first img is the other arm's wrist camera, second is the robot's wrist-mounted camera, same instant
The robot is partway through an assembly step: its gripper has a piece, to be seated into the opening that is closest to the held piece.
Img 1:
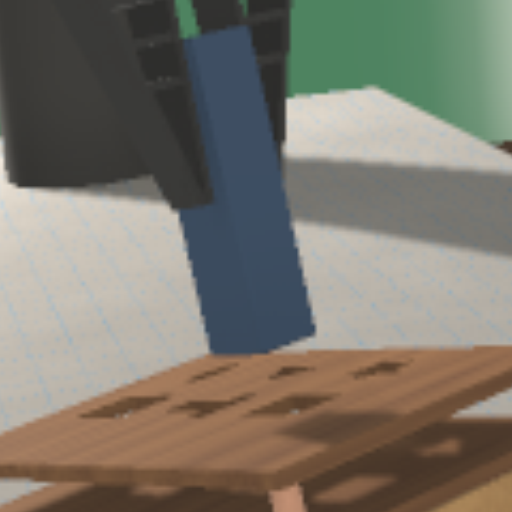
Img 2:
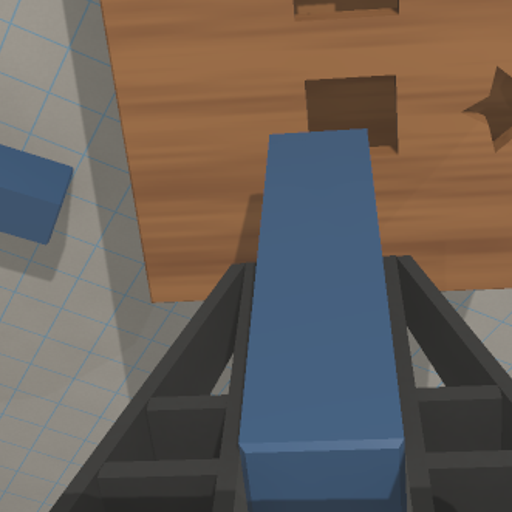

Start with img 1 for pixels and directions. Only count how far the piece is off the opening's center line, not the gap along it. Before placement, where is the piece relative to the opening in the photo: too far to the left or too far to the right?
It's too far to the left.
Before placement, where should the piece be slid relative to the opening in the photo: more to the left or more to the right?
It should be slid more to the right.
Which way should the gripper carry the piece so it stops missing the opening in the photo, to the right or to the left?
It should carry it to the right.
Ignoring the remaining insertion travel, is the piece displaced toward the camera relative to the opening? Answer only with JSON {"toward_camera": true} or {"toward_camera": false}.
{"toward_camera": true}
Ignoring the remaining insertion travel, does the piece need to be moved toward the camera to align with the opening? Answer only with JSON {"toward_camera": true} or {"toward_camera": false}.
{"toward_camera": false}
